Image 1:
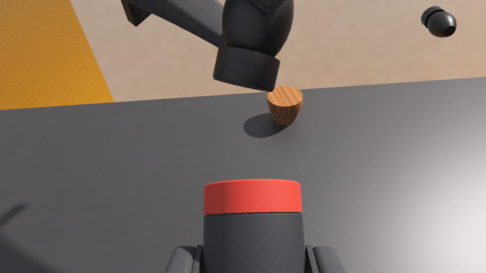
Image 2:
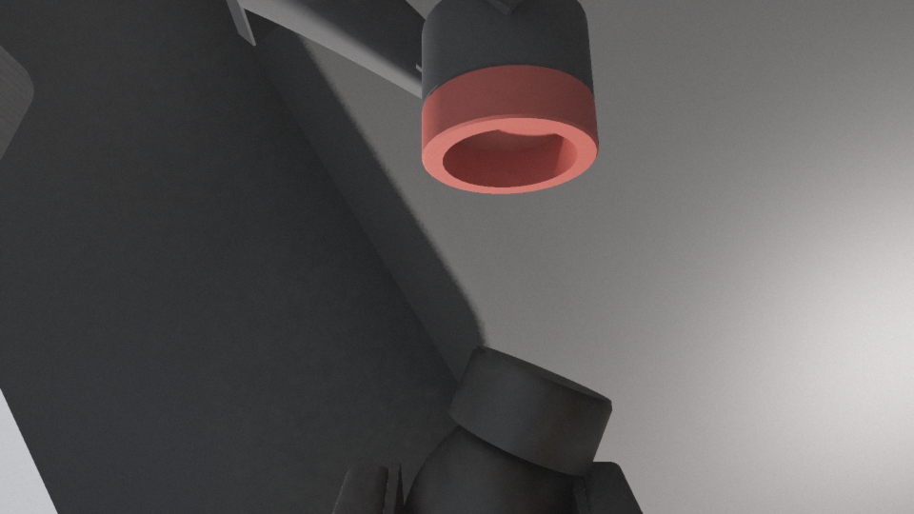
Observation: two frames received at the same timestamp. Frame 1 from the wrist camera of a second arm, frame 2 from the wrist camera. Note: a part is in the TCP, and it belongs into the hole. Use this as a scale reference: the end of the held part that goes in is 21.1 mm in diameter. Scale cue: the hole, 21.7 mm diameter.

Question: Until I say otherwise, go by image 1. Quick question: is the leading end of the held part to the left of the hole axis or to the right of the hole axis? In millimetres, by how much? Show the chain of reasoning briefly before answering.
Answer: Tip at (242, 85), hole at (251, 185)
Gap along the axis ≈ 33.8 mm
Pushed straight in, it lands at (245, 186)
Its miss has a component of 6.3 px left
Scale that way ≈ 3.31 px/mm
Offset = 6.3 / 3.31 = 1.9 mm
Answer: left, 1.9 mm
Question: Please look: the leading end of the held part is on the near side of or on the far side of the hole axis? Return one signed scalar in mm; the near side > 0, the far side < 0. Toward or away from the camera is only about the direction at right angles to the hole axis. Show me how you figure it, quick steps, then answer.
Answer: Image 1: tip at (242, 85), hole at (251, 185)
Image 2: tip at (543, 372), hole at (509, 161)
Let g be the gap along the axis, d the offset away from image 1's camera, and s the offset to the right in image 1
s ≈ -1.9 mm
In image 1 it looks 33.3 mm out along the axis: 0.99 g - 0.11 d = 33.3
In image 2 it looks 3.5 mm across the axis (right is positive): 0.97 d - 0.24 s = 3.5
Solving: g = 34.0 mm, d = 3.1 mm
Answer: -3.1
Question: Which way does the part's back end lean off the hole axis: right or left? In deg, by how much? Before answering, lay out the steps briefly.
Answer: Tip at (242, 85)
20 mm back along its center line: (255, 25)
If it were straight, that would be at (241, 33)
The difference has a component of 14.3 px right
At about 2.93 px/mm, that's 14.3 / 2.93 = 4.9 mm
Its back end leans asin(4.9 / 20) = 14° that way, so its tip points left
Answer: right, 14 deg
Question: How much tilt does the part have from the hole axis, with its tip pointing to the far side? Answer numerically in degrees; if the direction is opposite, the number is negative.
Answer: 22
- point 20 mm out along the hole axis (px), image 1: (249, 121)
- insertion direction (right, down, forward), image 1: [0.02, 0.96, -0.27]
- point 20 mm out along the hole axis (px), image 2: (515, 281)
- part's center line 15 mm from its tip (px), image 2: (504, 471)
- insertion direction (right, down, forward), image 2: [-0.02, -0.96, 0.28]
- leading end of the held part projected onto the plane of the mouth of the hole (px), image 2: (531, 156)
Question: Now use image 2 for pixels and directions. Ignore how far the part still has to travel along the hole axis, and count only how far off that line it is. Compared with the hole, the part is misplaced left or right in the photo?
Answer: Right
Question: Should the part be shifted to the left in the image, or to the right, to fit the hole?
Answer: It should be shifted to the left.
